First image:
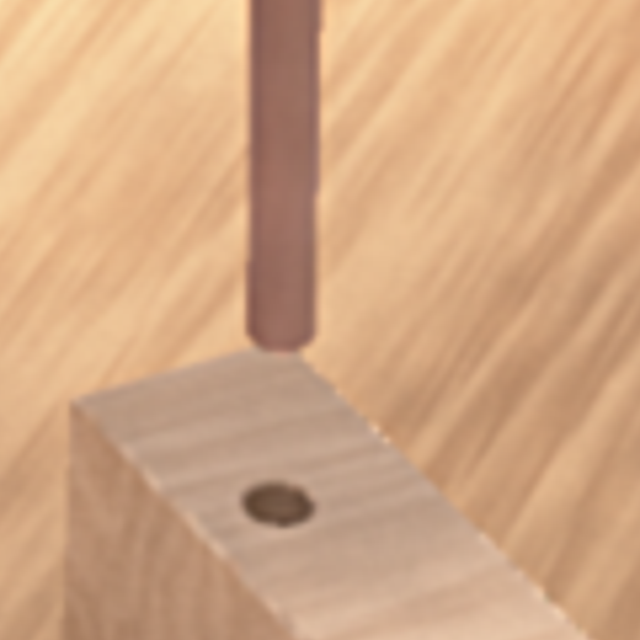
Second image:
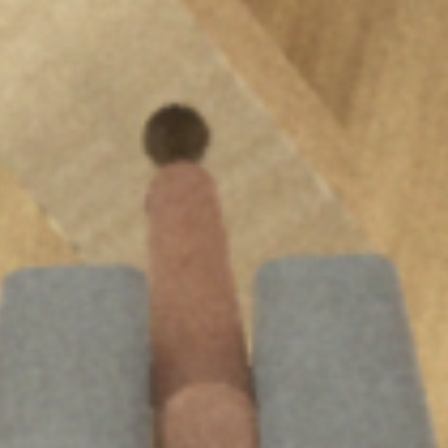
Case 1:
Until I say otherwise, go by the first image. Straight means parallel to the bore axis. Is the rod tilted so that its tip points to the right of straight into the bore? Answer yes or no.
yes

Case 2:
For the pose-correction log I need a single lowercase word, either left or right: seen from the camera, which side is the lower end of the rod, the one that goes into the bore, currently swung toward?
right

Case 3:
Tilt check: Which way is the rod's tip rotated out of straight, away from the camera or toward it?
The tip is rotated 2° away from the camera.

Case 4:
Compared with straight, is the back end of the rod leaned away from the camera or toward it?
Toward the camera

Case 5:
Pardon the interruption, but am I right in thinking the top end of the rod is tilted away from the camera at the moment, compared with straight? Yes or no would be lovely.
No

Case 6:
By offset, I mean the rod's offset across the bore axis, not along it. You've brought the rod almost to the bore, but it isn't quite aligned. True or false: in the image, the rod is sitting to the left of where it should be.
True

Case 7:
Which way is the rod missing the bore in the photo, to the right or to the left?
It's missing it to the left.

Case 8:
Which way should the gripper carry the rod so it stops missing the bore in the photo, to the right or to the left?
It should carry it to the right.
